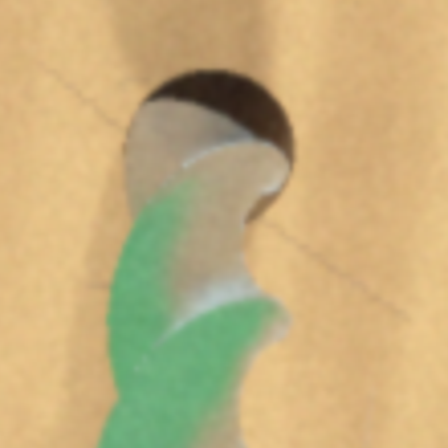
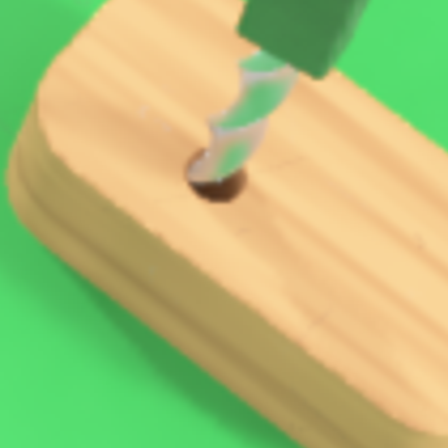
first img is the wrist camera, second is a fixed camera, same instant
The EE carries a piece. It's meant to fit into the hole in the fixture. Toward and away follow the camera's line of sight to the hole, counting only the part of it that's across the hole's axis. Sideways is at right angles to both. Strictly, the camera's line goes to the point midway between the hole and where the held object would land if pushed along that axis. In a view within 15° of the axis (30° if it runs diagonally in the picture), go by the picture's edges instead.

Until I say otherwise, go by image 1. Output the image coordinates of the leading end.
[207, 147]
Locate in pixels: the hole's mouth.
[210, 150]
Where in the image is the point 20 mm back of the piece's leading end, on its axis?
[200, 310]
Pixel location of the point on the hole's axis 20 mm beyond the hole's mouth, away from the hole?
[243, 304]
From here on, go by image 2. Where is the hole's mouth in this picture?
[216, 175]
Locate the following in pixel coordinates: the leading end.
[213, 166]
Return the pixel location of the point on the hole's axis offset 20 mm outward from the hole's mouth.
[253, 105]
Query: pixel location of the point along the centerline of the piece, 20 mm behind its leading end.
[245, 108]
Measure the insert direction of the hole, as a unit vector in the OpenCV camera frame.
[-0.05, 0.39, 0.92]
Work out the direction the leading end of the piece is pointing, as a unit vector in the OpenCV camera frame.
[-0.02, 0.33, 0.95]
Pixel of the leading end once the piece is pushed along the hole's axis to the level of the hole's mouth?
[209, 173]
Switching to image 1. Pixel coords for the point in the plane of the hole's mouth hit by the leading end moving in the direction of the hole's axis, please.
[204, 134]
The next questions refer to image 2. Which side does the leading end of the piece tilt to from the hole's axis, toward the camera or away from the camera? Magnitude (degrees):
5° away
